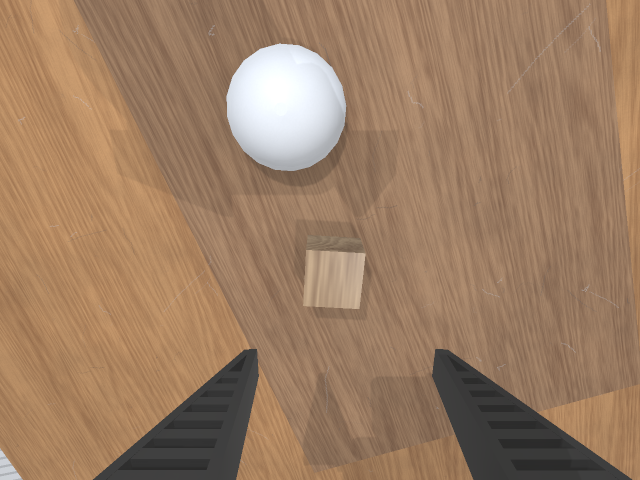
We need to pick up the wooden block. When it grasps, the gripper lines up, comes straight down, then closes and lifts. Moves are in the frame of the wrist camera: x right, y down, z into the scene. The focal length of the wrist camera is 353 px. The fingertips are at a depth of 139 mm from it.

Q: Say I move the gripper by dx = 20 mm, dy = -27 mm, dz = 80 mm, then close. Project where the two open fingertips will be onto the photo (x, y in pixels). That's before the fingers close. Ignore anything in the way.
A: (312, 273) and (424, 273)

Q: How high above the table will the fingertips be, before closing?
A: 17 mm

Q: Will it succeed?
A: No.

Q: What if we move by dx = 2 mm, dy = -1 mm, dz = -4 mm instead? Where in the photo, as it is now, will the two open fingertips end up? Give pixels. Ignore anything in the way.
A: (260, 362) and (441, 362)

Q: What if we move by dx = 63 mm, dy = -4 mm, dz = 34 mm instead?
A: (398, 330) and (539, 330)
